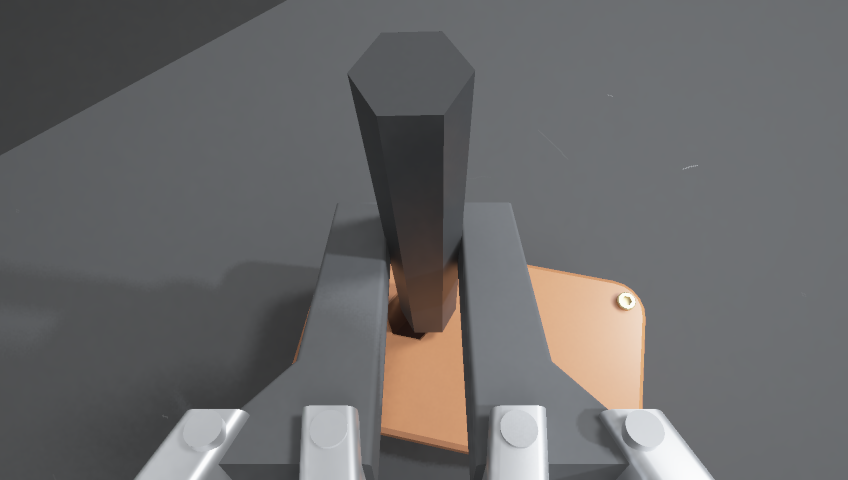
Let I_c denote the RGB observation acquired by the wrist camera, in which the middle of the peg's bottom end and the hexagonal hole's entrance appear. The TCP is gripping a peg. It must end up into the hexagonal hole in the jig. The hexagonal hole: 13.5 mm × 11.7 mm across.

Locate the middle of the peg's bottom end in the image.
[428, 309]
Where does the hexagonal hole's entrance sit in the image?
[411, 313]
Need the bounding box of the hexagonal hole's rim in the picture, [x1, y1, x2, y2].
[385, 289, 436, 338]
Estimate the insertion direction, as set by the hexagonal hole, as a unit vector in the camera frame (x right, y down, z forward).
[0.01, 0.39, 0.92]
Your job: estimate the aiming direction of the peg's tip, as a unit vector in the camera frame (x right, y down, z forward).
[0.03, 0.44, 0.90]
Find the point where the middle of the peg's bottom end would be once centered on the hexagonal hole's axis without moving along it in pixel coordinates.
[410, 310]
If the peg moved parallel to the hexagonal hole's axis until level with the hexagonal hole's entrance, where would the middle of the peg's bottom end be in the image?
[428, 312]
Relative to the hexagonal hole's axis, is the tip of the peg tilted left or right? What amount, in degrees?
Right, 1°
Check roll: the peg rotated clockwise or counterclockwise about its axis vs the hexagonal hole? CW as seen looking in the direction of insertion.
Counterclockwise
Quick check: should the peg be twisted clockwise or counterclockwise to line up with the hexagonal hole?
clockwise
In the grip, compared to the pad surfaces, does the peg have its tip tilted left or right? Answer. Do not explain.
Right
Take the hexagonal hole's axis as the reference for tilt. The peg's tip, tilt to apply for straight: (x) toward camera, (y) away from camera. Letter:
y
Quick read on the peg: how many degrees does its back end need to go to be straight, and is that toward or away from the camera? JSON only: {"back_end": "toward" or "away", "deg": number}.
{"back_end": "toward", "deg": 3}
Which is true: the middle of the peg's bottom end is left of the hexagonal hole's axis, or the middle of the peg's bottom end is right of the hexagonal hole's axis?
Right
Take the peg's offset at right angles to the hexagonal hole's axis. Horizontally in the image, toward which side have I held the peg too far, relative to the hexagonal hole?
The right.
